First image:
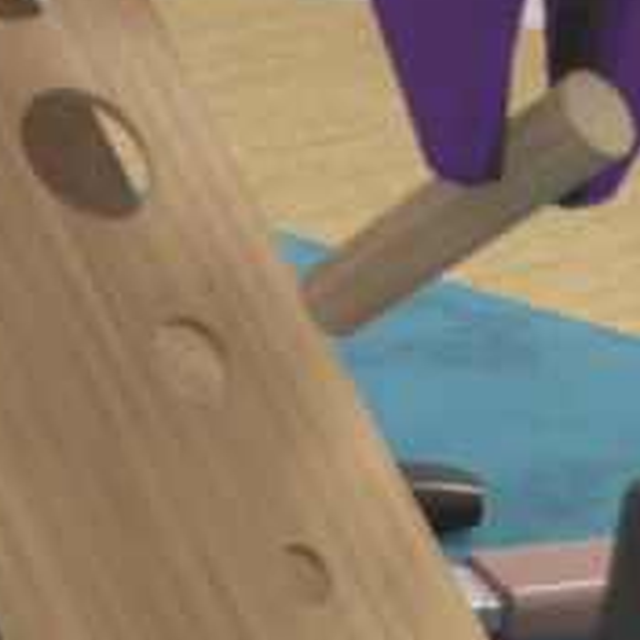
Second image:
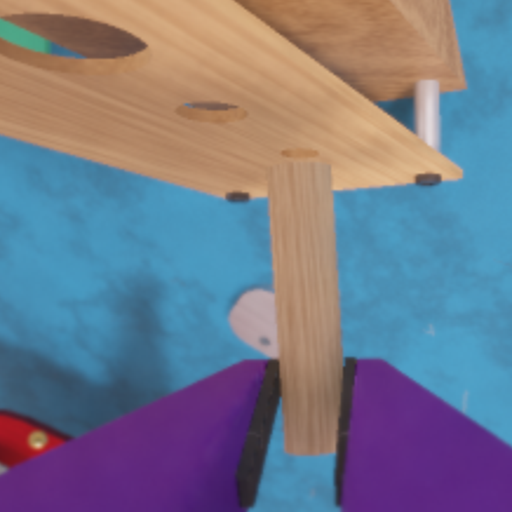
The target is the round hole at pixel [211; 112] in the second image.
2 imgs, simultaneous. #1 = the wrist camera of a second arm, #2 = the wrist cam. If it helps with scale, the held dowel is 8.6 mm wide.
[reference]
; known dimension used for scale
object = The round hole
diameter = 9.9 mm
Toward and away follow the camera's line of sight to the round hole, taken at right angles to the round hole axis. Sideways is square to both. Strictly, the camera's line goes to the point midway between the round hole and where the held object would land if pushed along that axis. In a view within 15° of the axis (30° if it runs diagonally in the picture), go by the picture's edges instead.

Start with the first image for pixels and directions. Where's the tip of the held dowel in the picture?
(331, 301)

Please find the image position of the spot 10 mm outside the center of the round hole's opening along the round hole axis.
(246, 312)

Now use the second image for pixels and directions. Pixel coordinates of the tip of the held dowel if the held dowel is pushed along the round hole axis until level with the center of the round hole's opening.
(298, 101)

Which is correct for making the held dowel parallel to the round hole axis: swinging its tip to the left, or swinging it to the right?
right

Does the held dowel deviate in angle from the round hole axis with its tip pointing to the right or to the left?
left

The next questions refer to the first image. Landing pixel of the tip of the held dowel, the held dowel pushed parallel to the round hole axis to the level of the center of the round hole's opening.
(284, 339)

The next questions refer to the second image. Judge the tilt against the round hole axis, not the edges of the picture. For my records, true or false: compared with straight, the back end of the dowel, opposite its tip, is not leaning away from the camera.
False

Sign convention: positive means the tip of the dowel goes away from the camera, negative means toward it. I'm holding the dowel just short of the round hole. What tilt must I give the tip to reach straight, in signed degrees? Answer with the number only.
2

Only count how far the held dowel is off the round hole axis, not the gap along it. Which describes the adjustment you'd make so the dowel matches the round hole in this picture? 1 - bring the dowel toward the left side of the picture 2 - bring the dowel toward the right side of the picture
1

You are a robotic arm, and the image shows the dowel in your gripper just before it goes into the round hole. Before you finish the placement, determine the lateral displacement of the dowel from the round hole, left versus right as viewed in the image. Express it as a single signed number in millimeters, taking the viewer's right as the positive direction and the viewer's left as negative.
+11.6 mm

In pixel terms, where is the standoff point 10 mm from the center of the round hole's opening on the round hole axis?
(212, 185)

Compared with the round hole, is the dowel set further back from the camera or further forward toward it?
Further forward

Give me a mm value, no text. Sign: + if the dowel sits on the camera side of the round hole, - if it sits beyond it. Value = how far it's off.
6.2

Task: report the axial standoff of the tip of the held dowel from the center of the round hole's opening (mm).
8.8

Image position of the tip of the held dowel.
(299, 168)

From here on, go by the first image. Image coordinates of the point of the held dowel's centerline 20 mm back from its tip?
(462, 208)

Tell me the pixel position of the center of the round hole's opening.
(194, 358)

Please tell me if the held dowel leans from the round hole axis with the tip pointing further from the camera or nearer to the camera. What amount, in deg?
1° nearer

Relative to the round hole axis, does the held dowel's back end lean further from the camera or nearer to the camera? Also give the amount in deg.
1° further
